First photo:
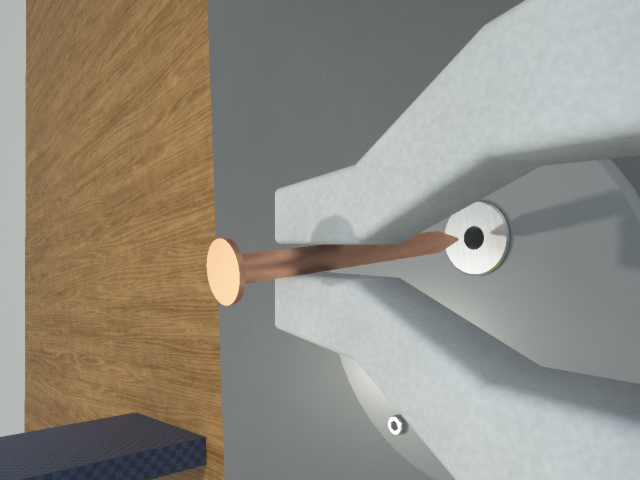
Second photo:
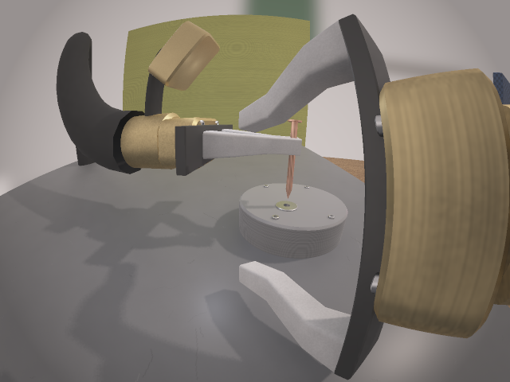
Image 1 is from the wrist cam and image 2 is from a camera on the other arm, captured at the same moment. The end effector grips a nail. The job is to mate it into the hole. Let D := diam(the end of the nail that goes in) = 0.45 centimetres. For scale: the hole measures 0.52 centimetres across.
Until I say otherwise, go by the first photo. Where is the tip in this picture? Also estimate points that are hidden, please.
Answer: (457, 239)
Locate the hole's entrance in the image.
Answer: (473, 237)
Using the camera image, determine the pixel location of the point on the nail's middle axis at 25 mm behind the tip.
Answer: (372, 250)
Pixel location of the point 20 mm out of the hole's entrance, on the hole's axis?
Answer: (412, 235)
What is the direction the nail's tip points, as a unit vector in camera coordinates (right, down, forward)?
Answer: [0.78, -0.09, 0.62]
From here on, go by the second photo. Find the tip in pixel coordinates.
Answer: (287, 198)
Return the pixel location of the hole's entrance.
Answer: (286, 205)
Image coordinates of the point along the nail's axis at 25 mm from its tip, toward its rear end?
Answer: (291, 164)
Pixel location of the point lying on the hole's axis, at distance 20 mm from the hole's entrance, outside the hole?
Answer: (289, 179)
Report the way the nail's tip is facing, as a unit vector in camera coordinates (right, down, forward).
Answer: [-0.06, 0.97, 0.25]
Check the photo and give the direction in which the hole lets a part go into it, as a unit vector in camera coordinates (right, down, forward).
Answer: [-0.04, 0.94, 0.35]
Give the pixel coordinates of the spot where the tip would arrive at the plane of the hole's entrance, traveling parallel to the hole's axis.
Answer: (287, 205)
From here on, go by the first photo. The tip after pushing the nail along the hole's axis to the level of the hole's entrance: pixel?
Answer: (472, 239)
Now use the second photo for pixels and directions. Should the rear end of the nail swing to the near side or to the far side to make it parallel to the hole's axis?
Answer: Near side
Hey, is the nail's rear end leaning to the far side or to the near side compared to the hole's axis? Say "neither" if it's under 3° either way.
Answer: Far side
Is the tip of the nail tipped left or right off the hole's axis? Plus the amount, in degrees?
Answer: Left, 0.1°
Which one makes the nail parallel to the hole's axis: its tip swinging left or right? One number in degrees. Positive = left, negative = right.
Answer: -0.1
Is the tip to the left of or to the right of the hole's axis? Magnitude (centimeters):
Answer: Right, 0.03 cm
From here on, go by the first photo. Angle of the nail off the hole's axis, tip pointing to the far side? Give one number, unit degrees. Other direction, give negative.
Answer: -0.4
